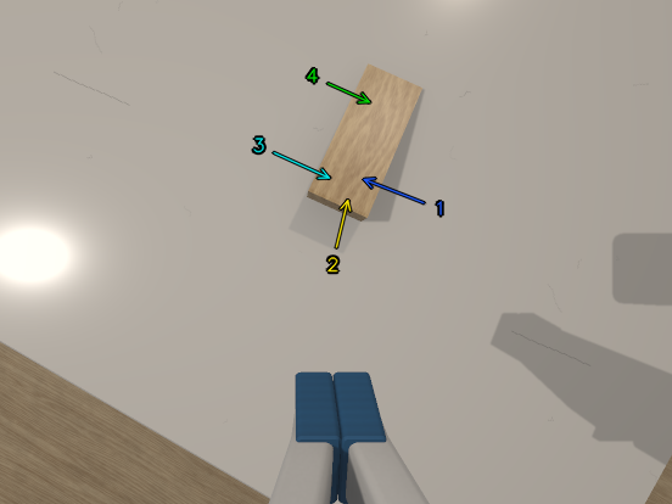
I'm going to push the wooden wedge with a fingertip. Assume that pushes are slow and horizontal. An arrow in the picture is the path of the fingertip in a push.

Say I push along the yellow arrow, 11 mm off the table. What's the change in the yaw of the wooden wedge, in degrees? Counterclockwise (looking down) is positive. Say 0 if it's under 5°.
0

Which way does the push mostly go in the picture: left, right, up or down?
up

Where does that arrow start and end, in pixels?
From (336, 247) to (347, 200)
